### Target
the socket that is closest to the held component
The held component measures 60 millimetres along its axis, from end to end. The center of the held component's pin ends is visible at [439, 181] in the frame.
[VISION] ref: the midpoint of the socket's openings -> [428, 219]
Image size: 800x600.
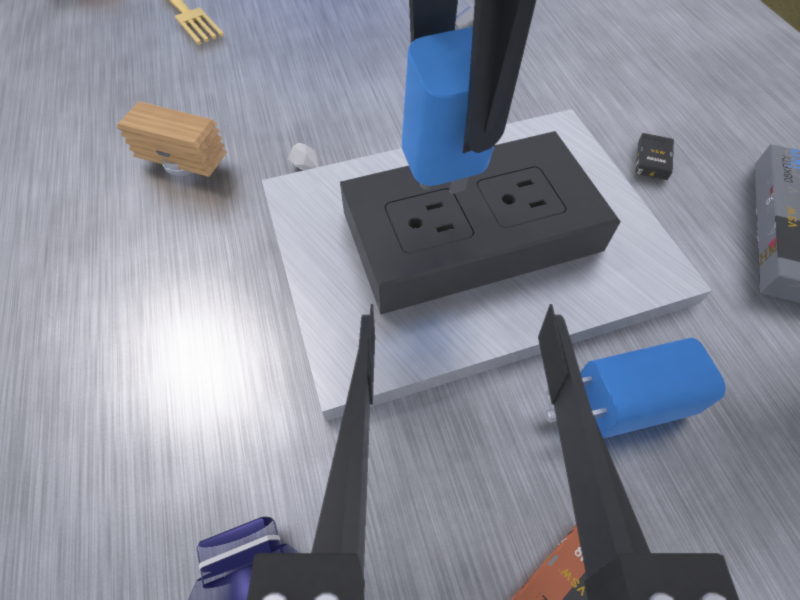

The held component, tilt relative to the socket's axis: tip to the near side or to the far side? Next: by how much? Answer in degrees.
8 degrees to the far side
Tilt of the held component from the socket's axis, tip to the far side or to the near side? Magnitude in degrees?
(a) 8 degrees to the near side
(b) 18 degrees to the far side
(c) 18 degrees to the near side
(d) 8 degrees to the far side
d
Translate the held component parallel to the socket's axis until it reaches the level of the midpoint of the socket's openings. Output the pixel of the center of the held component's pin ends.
[436, 210]
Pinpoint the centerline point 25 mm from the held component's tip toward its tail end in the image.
[447, 139]
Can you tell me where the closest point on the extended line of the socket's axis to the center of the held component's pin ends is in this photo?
[430, 191]
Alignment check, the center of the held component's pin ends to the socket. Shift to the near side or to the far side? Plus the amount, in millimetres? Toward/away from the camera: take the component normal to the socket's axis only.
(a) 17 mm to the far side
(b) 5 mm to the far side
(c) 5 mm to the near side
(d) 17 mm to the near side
c
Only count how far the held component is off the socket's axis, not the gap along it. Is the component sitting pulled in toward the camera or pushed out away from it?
Pushed out away from the camera, 5 mm.
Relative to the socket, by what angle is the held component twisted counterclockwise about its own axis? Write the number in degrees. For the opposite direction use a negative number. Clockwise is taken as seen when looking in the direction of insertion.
+1
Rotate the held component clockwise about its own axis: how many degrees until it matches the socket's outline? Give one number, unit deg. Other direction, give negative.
+1
